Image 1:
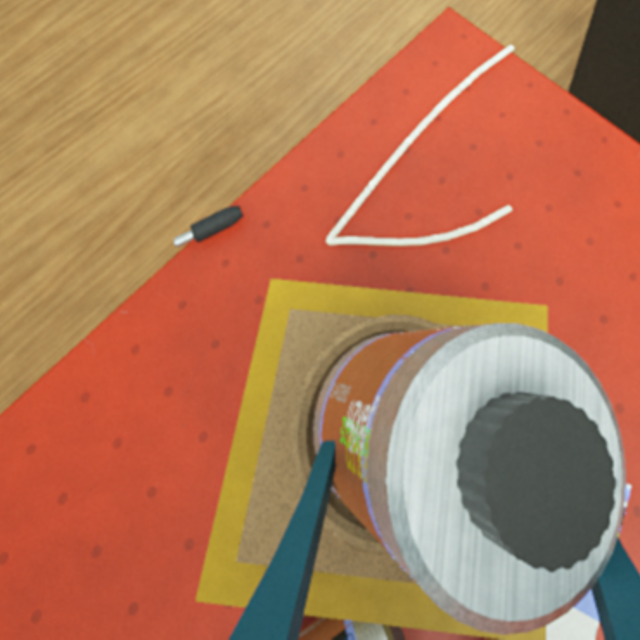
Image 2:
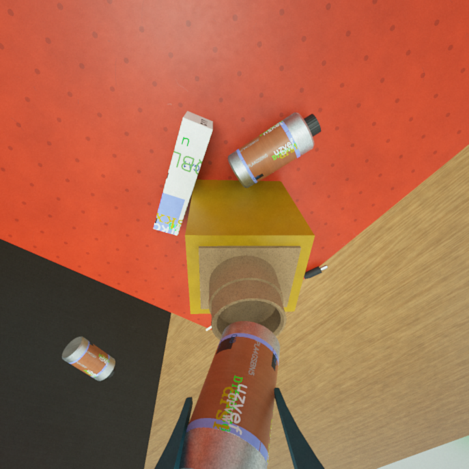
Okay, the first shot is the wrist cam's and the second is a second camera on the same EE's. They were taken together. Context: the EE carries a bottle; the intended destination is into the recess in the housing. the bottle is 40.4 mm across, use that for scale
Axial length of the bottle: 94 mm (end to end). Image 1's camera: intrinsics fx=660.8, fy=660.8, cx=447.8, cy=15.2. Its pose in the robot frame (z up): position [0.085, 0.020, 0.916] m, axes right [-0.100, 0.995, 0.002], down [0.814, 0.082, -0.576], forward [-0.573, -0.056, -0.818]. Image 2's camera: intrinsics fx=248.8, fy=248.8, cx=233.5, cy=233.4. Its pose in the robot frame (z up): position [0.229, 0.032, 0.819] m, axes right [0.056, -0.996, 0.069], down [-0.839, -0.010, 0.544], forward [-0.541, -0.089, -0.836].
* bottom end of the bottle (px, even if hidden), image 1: (390, 419)
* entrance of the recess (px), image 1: (392, 423)
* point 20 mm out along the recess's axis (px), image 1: (387, 417)
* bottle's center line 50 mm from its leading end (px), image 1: (451, 442)
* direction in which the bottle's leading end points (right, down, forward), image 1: [-0.31, 0.43, 0.85]
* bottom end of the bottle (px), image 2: (250, 341)
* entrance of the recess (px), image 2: (249, 325)
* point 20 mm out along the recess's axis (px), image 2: (252, 350)
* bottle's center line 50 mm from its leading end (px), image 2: (232, 418)
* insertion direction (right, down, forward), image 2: [-0.07, -0.54, 0.84]
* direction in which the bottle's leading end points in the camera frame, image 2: [0.25, -0.42, 0.87]
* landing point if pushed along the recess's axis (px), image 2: (248, 325)
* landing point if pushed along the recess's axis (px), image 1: (394, 423)
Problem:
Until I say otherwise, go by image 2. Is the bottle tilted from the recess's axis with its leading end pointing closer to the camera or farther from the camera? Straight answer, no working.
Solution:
farther
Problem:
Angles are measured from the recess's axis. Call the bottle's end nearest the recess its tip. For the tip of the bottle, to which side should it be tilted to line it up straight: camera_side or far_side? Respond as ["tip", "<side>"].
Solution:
["tip", "camera_side"]
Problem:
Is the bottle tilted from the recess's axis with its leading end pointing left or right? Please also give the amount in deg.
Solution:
right, 17 degrees
